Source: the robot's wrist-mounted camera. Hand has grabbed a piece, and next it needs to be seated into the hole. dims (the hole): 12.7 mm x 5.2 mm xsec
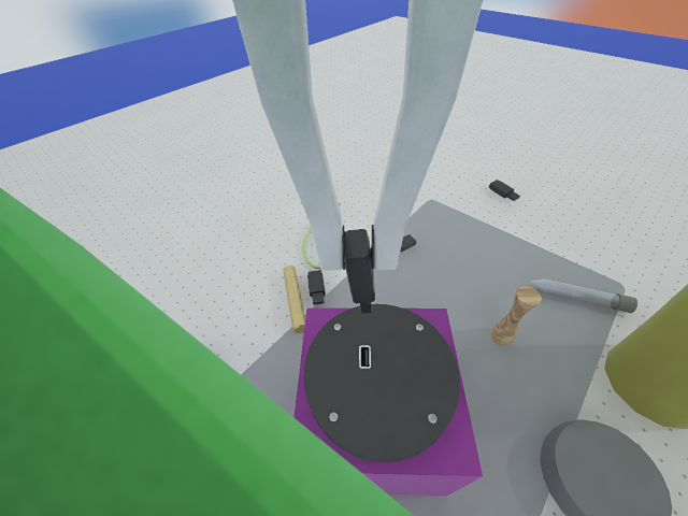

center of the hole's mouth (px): [365, 356]
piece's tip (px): [366, 302]
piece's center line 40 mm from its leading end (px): [356, 245]
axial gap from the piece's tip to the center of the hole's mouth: 56 mm
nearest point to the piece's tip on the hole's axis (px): [366, 305]
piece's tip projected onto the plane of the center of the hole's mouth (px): [364, 353]
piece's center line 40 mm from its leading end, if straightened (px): [367, 245]
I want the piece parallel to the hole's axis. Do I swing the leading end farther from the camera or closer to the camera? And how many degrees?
0 degrees
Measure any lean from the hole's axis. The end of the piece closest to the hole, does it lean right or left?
It leans right.
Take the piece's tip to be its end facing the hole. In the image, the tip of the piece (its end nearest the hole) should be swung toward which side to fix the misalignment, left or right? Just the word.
left
